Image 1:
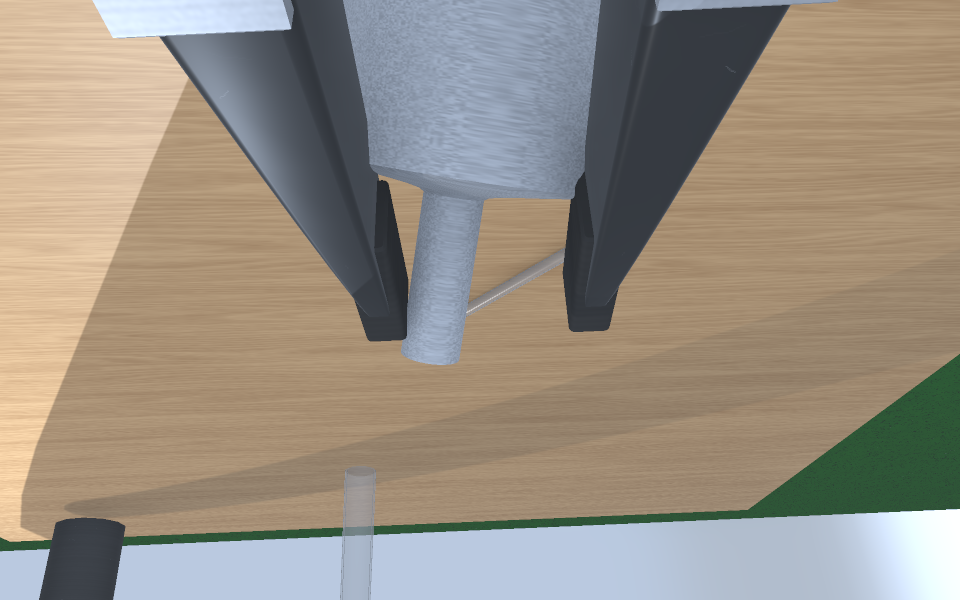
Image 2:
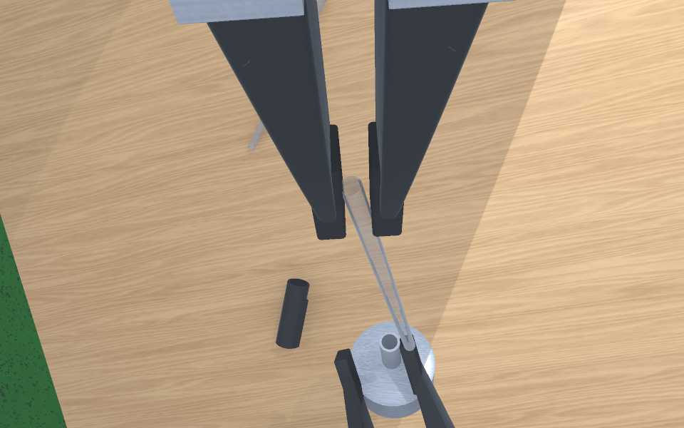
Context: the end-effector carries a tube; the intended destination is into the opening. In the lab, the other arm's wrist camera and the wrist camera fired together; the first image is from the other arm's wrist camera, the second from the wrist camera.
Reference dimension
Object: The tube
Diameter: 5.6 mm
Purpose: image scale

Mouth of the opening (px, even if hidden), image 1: (430, 355)
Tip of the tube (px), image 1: (360, 471)
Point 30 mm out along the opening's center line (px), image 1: (409, 497)
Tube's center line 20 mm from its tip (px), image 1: (356, 574)
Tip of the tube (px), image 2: (409, 345)
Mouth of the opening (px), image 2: (389, 341)
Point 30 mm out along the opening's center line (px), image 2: (387, 321)
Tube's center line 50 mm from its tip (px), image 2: (399, 317)
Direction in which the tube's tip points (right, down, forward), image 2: [0.20, 0.45, 0.87]
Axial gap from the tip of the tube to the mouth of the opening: 20.7 mm
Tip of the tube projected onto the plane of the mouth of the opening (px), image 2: (409, 358)
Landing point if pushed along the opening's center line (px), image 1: (374, 364)
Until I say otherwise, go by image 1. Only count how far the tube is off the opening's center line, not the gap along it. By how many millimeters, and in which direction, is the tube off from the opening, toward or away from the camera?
10.3 mm toward the camera
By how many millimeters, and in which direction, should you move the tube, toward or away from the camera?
10.3 mm away from the camera
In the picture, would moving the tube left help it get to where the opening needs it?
No
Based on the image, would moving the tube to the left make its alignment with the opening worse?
Yes
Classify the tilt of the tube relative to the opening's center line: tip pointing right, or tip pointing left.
Left
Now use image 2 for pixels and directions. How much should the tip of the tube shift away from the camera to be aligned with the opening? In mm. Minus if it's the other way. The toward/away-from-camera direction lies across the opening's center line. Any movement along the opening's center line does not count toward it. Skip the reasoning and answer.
9.8
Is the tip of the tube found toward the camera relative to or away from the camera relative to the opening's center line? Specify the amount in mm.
Toward, 9.8 mm
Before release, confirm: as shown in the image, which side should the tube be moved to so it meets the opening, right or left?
Left
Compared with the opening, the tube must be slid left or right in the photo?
Left
